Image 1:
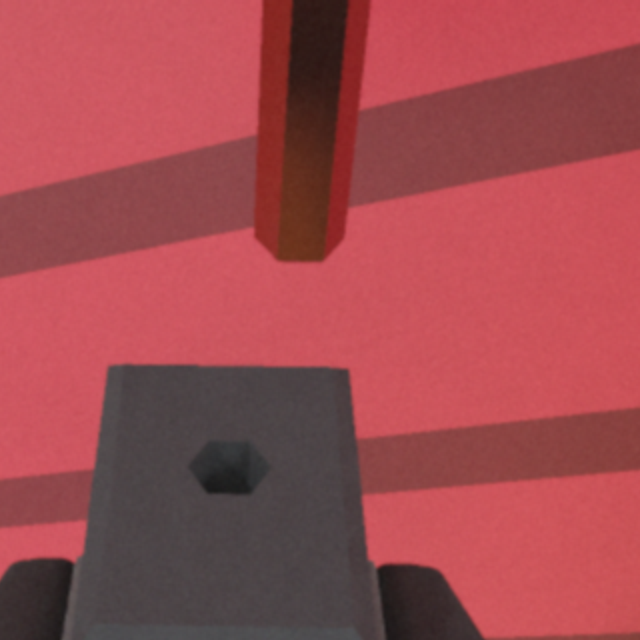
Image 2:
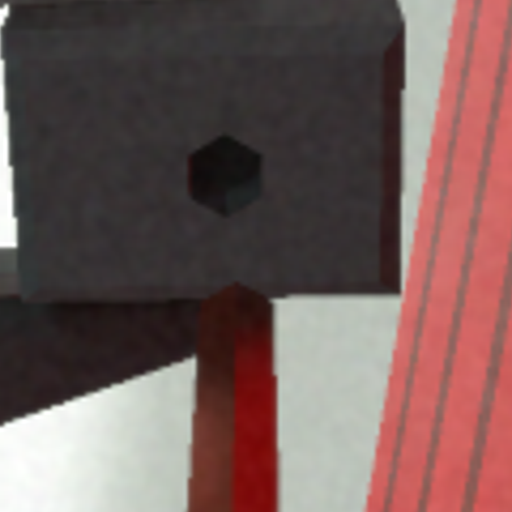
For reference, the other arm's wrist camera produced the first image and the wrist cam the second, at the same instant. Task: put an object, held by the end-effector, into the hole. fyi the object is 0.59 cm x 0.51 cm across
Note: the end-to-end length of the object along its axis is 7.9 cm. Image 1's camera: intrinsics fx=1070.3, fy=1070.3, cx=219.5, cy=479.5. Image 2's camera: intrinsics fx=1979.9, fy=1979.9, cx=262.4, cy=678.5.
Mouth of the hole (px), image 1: (229, 467)
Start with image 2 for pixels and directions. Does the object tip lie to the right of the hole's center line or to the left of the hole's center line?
Right
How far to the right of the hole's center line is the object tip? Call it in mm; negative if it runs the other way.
+1.1
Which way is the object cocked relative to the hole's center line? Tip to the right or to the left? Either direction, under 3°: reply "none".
none
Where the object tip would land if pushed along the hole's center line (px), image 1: (283, 459)
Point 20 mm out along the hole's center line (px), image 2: (223, 260)
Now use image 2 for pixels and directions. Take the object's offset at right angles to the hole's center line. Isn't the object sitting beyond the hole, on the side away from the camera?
Yes
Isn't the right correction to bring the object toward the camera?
Yes
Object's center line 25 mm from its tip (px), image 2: (235, 471)
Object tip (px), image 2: (237, 320)
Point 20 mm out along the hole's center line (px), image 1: (233, 251)
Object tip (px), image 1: (298, 242)
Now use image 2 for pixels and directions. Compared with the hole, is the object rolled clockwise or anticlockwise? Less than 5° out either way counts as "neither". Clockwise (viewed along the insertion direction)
neither
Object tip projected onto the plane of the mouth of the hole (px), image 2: (238, 229)
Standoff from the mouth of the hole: 20.2 mm
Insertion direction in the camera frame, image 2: [-0.01, -0.51, 0.86]
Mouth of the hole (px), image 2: (225, 176)
